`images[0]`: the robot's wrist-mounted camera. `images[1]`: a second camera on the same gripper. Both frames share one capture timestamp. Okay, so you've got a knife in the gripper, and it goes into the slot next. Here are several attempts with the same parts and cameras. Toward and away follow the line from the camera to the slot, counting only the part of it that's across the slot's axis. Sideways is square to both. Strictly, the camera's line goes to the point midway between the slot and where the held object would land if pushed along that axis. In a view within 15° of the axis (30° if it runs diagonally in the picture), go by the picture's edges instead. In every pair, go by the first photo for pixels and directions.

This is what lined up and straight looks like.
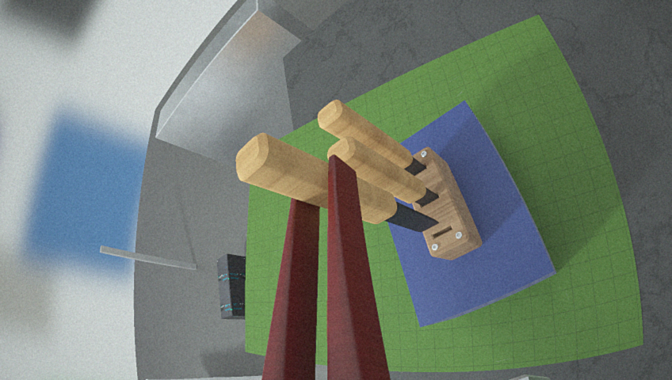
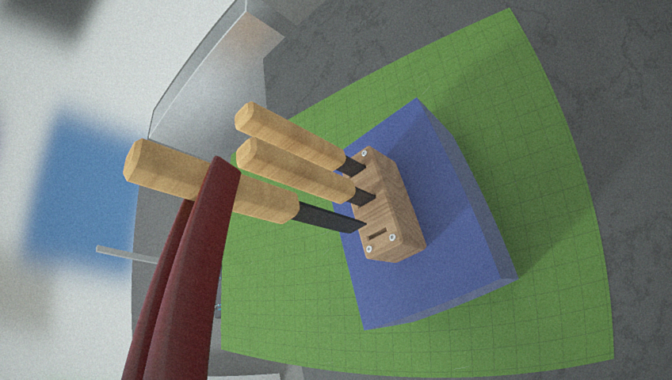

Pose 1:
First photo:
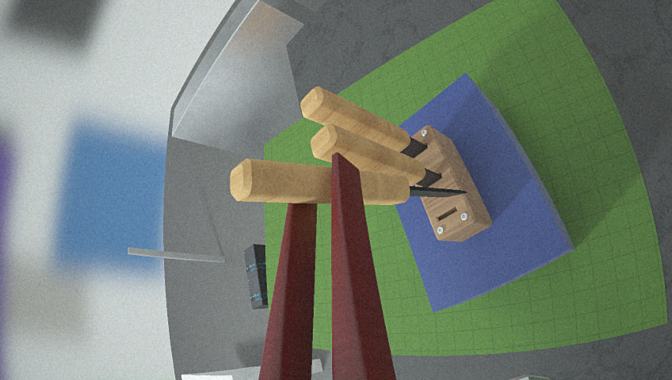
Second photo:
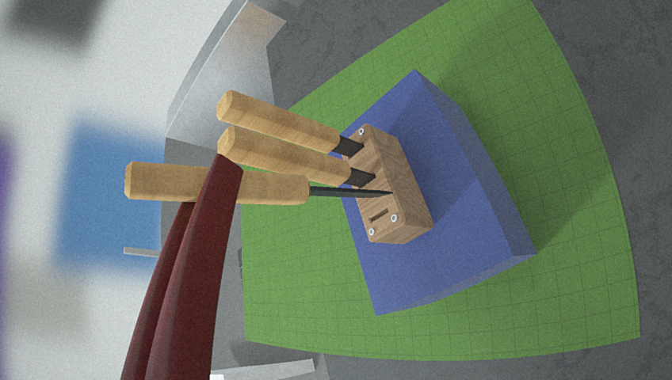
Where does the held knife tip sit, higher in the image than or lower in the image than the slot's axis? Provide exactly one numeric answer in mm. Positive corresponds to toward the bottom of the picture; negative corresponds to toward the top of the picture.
-13.0
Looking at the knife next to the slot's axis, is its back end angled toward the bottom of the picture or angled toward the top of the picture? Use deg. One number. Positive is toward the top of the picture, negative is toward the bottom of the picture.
-7.9
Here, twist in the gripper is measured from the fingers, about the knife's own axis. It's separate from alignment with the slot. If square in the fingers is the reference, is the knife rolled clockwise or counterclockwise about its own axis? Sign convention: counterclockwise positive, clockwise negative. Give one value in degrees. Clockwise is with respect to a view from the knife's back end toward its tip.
-20.0
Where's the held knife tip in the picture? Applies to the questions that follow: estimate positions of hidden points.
[457, 194]
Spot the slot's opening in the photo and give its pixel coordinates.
[446, 213]
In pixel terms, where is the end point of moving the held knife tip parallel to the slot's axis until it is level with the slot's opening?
[464, 196]

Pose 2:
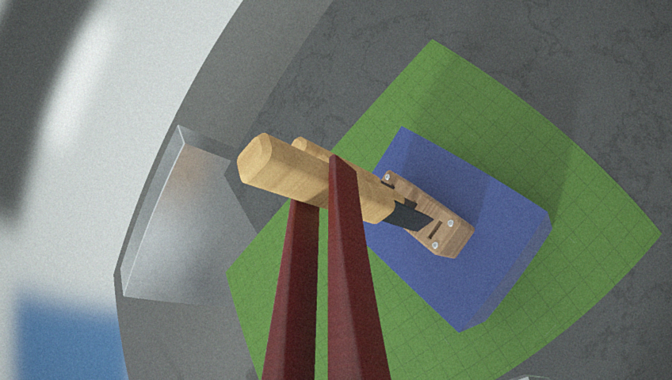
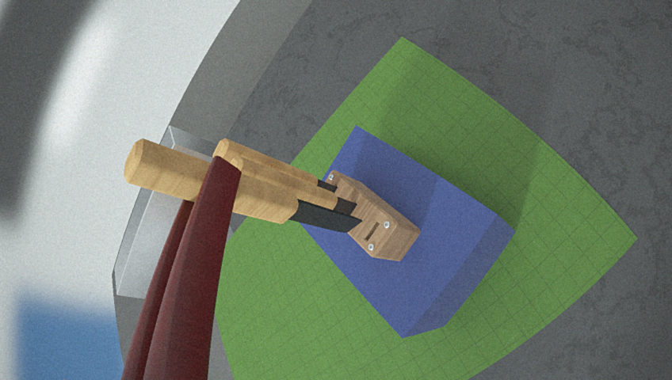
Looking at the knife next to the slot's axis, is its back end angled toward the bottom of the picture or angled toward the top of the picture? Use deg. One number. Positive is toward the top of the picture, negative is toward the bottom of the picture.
-0.1
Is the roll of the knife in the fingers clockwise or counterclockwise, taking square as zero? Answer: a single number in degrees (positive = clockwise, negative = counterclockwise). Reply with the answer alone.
-8.7
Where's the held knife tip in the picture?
[425, 225]
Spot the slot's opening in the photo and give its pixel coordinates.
[434, 229]
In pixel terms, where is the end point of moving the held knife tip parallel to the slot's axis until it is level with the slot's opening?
[440, 231]

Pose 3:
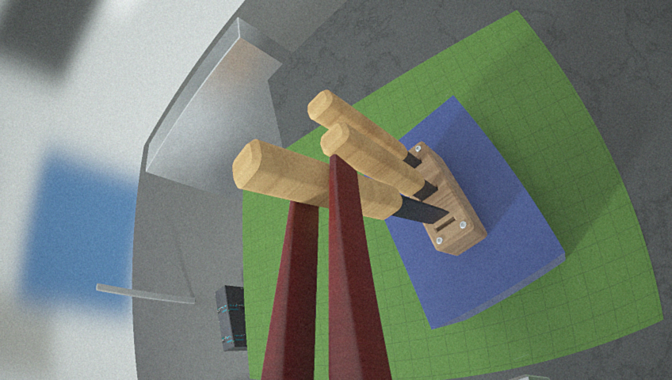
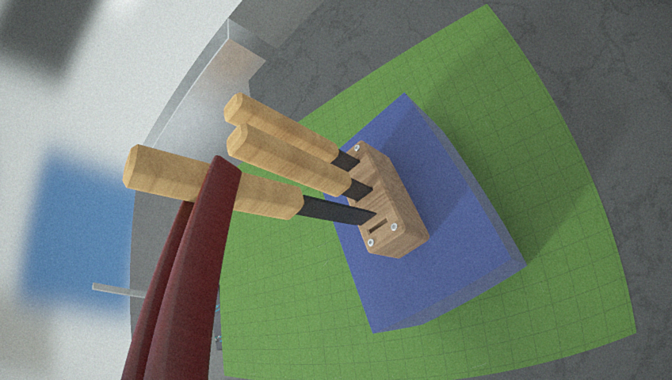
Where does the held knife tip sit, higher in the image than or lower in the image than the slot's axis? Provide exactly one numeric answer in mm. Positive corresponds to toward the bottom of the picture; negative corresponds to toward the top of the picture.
-2.2
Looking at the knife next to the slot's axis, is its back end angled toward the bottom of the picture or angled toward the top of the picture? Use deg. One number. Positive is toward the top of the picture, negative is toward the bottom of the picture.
-5.1
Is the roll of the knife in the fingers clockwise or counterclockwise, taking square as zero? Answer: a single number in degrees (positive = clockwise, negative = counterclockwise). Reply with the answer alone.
-4.0
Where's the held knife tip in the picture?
[440, 218]
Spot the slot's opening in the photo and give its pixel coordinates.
[445, 224]
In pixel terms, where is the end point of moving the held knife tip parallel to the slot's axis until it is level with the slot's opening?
[448, 221]

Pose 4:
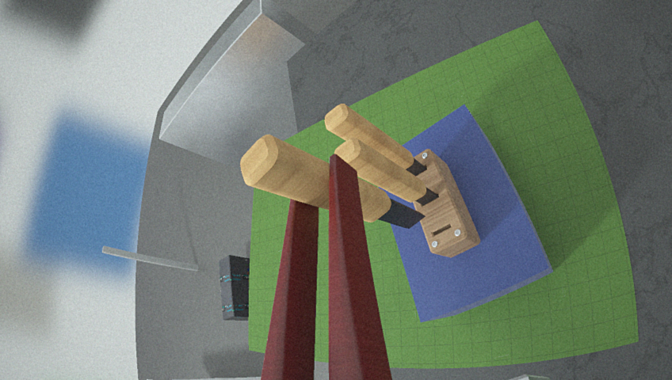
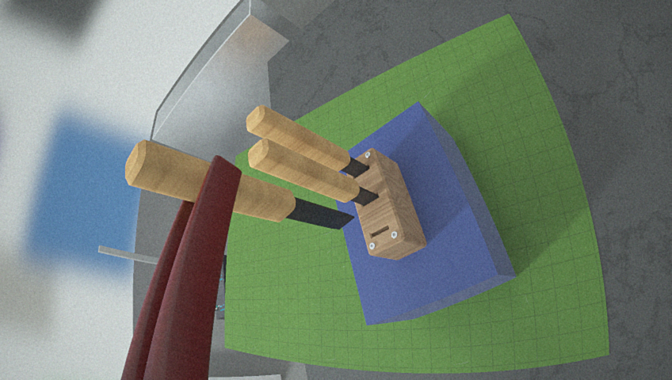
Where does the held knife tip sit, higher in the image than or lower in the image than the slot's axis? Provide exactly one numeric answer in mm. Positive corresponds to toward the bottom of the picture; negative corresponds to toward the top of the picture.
1.7
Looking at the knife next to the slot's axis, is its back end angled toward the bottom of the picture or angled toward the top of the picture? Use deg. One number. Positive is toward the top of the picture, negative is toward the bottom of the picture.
-0.4
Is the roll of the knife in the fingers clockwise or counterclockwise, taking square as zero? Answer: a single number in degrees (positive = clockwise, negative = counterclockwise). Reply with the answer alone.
-10.3
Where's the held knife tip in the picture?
[417, 222]
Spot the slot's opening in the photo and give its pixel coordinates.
[441, 229]
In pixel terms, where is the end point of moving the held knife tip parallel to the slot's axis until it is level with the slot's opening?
[435, 229]

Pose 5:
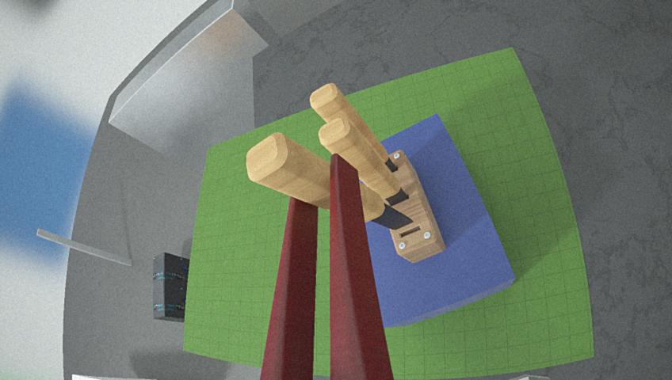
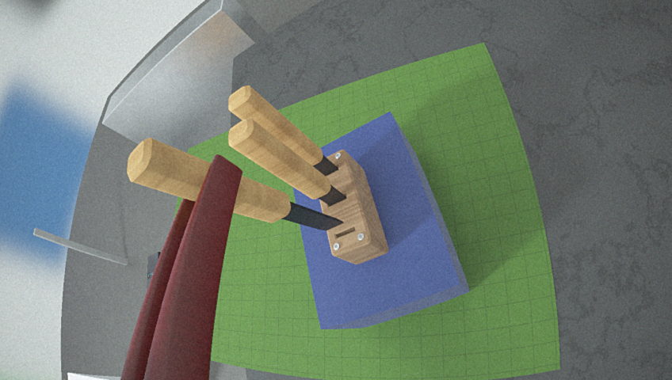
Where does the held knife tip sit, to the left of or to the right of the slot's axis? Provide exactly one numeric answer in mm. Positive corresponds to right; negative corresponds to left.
0.2
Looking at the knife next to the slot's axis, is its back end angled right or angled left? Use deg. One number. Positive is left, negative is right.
1.9
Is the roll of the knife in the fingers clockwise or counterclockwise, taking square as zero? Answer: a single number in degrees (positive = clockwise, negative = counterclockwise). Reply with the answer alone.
1.0
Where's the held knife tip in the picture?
[404, 225]
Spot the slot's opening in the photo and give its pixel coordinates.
[410, 231]
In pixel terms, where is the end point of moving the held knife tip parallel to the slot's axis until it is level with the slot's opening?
[410, 230]
